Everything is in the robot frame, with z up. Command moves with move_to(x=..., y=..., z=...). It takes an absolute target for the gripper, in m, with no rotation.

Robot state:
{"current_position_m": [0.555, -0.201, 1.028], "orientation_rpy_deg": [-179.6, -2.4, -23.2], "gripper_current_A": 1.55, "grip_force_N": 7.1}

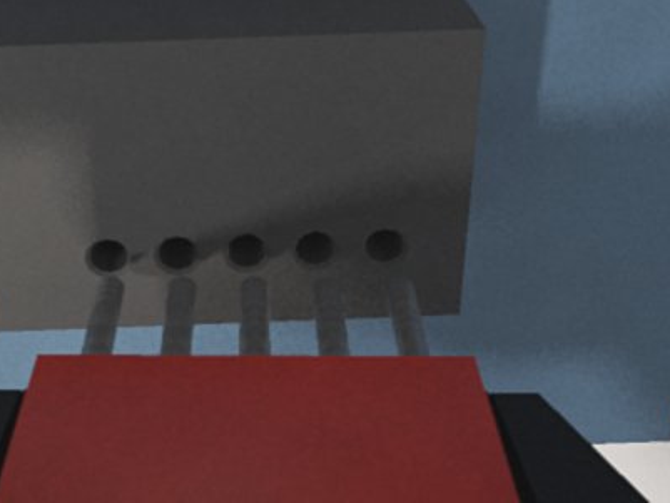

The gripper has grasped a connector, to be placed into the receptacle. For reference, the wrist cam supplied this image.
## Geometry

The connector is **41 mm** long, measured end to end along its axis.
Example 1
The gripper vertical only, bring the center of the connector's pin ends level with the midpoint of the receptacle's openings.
move_to(x=0.555, y=-0.201, z=1.023)
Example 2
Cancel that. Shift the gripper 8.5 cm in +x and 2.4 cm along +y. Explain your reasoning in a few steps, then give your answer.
Now at [0.555, -0.201, 1.028]
Move by [0.085, 0.024, 0.000]
x: 0.555 + 0.085 = 0.640
y: -0.201 + 0.024 = -0.177
z: 1.028 + 0.000 = 1.028
Answer: move_to(x=0.640, y=-0.177, z=1.028)
